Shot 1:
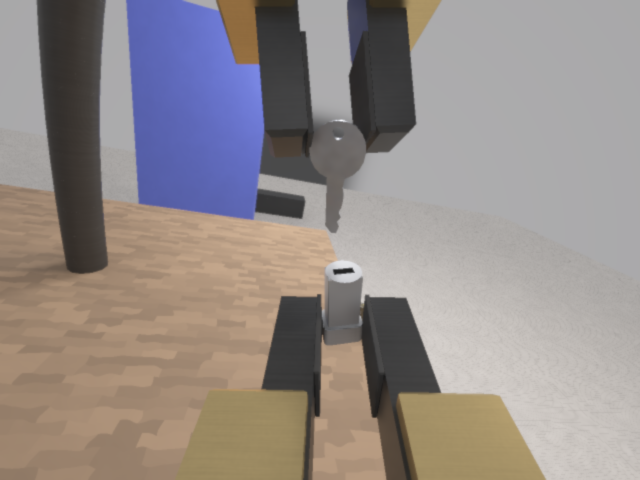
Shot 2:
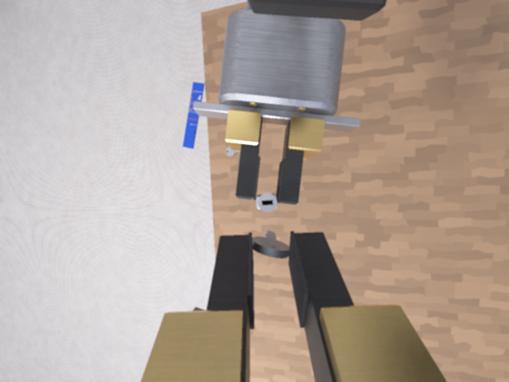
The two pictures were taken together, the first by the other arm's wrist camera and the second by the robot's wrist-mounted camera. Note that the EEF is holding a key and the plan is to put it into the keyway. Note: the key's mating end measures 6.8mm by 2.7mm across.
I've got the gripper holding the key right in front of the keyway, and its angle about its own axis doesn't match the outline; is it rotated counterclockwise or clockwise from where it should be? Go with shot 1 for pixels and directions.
It's rotated 17° clockwise from where it should be.

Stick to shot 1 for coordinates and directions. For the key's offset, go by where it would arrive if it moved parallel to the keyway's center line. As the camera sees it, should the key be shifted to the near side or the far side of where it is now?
the near side

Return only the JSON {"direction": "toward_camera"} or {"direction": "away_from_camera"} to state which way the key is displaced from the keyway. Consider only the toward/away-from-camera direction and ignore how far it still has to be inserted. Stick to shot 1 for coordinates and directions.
{"direction": "away_from_camera"}

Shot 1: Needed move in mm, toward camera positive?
19 mm

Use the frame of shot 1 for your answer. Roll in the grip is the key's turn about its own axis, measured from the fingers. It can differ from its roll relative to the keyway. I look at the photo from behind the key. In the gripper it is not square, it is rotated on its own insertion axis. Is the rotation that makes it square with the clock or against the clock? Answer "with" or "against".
against

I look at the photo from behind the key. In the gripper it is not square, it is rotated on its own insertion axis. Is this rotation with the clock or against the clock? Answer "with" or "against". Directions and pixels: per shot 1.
with

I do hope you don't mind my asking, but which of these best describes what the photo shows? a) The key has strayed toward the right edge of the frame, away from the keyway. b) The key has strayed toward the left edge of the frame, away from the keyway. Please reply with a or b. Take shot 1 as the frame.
b

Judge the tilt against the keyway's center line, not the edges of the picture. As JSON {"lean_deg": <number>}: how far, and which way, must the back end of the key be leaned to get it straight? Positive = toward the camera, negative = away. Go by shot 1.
{"lean_deg": 3}

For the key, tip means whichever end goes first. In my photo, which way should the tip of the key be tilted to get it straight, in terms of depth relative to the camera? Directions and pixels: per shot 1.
Away from the camera

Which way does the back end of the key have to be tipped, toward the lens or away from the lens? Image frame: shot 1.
Toward the lens
